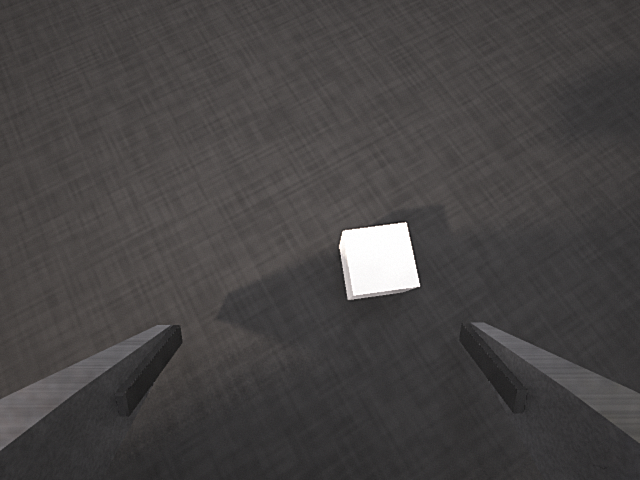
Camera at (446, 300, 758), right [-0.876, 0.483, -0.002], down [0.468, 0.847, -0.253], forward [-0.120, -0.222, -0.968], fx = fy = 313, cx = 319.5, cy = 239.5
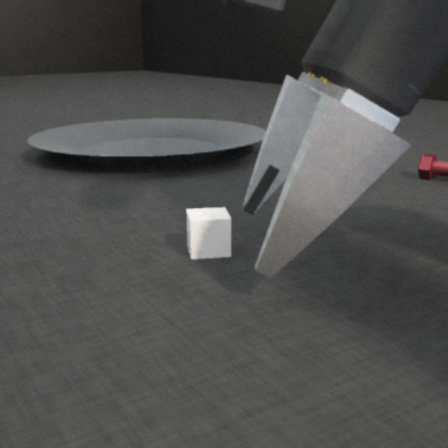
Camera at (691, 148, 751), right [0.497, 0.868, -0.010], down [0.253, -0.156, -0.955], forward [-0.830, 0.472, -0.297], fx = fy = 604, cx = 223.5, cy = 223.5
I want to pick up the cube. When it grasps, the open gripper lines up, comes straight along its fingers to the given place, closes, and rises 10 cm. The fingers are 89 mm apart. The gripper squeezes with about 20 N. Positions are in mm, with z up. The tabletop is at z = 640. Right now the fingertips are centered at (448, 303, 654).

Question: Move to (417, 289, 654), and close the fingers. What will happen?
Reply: It's held firmly, and lifts cleanly.

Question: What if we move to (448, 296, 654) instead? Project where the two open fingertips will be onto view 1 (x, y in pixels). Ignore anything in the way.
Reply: (174, 315) and (447, 313)

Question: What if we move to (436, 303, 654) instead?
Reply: (216, 314) and (490, 312)
